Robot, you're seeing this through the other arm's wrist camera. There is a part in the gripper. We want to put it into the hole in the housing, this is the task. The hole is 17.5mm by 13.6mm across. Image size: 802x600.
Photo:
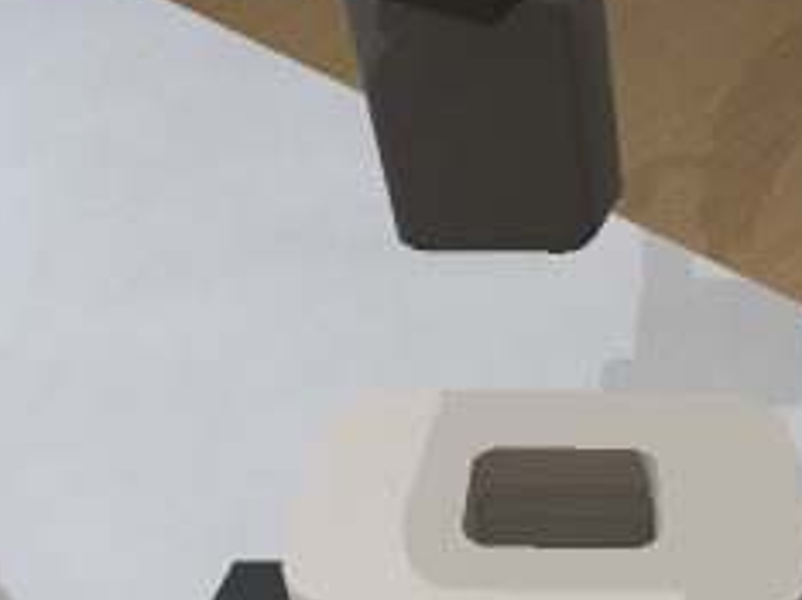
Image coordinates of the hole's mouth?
[563, 495]

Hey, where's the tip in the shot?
[513, 222]

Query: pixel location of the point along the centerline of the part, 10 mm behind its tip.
[494, 102]

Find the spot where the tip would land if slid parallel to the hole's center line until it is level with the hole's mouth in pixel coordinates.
[523, 444]

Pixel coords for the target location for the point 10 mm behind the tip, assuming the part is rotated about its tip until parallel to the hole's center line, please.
[509, 104]

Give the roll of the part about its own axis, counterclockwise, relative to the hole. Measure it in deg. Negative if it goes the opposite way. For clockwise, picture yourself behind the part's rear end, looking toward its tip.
-14

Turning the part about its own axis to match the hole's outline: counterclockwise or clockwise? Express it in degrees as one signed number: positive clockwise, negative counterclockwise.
-14

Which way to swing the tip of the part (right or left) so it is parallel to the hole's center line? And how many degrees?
Left, 7°

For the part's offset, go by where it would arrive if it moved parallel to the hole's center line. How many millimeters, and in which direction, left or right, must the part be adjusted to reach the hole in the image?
4 mm, right

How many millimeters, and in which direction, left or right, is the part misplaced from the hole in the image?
4 mm, left

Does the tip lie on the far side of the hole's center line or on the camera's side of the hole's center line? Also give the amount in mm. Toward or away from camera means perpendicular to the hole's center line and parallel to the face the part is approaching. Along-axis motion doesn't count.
Far side, 8 mm

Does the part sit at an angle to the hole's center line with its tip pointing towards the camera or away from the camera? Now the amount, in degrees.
Towards, 4°
